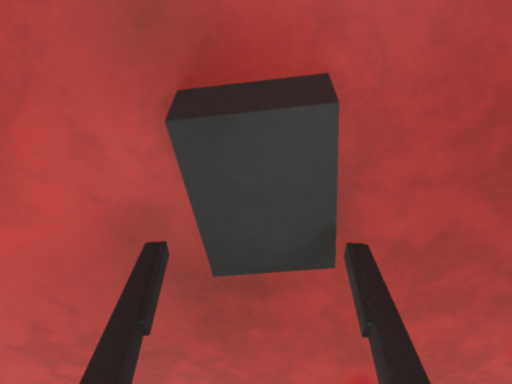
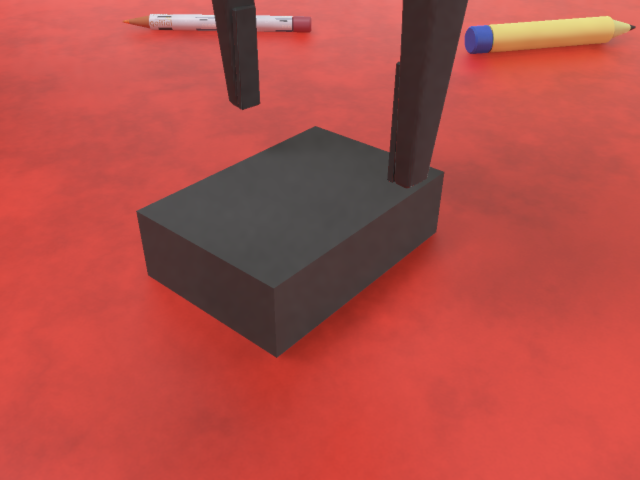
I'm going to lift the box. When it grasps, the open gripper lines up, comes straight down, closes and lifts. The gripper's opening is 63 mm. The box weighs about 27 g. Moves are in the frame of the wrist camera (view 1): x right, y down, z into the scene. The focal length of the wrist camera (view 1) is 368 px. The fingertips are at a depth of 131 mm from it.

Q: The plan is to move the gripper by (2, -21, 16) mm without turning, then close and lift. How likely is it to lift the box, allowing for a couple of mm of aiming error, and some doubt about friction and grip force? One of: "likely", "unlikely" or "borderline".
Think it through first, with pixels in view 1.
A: Open fingertips: (183, 190) and (341, 191)
Their height above the table: 15 mm
Way in: clear.
The fingers overlap it by 8 mm from their tips.
Width at the pads: 56 mm
Once gripped, the pads press on it about 5° from head-on.
Weight: about 27 g
Center of mass: (263, 187), 1 mm horizontally from the middle of where it's gripped
The pads can hold that.
Answer: likely

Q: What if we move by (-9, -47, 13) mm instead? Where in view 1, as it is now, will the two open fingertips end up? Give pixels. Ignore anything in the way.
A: (153, 121) and (314, 123)

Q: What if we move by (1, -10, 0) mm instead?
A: (171, 220) and (347, 221)

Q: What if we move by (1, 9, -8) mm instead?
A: (166, 276) and (354, 278)

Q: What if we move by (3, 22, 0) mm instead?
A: (175, 308) and (351, 310)
